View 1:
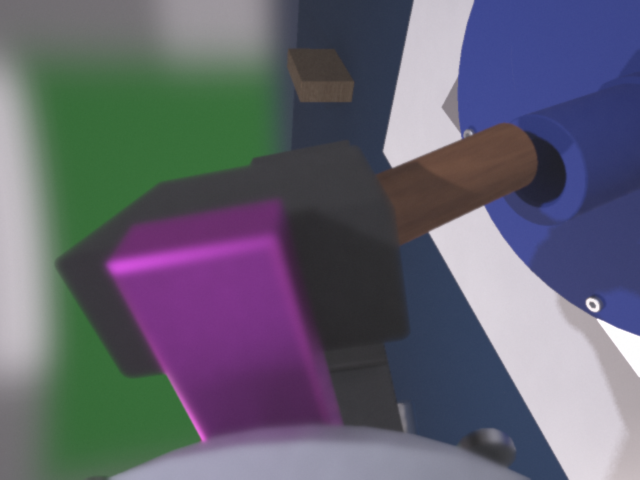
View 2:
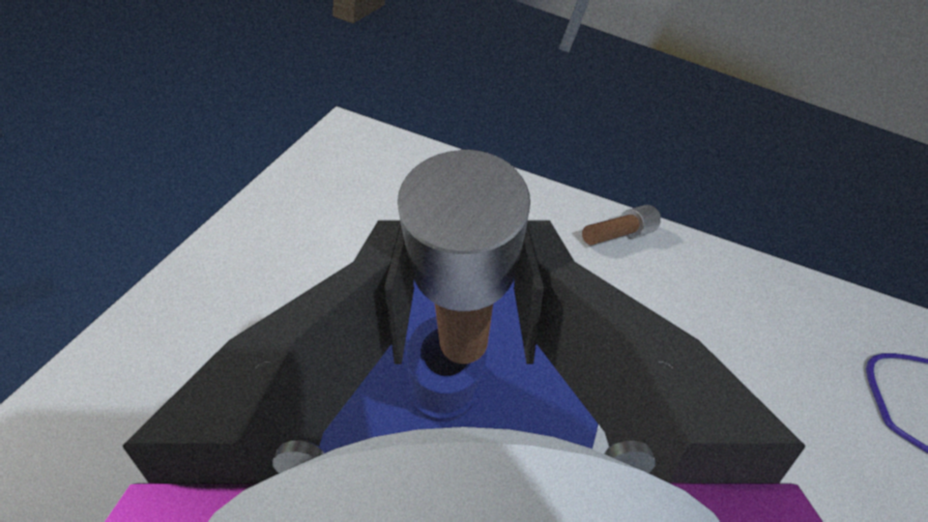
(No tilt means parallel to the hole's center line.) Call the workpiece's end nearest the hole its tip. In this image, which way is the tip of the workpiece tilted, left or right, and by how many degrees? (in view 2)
Right, 4 degrees

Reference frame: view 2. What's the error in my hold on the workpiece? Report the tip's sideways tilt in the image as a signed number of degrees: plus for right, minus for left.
4°

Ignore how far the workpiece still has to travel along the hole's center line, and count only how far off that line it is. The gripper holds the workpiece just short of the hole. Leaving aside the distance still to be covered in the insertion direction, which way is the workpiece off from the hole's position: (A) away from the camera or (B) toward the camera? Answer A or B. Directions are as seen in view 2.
A

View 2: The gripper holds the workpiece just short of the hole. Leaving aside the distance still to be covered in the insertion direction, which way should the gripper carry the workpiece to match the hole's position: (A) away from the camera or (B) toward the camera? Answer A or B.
B

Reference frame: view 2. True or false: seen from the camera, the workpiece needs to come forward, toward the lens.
True

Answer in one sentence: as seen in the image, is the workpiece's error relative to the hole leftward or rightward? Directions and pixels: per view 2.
Its error is rightward.

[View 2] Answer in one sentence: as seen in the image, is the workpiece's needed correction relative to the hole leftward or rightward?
Its needed correction is leftward.
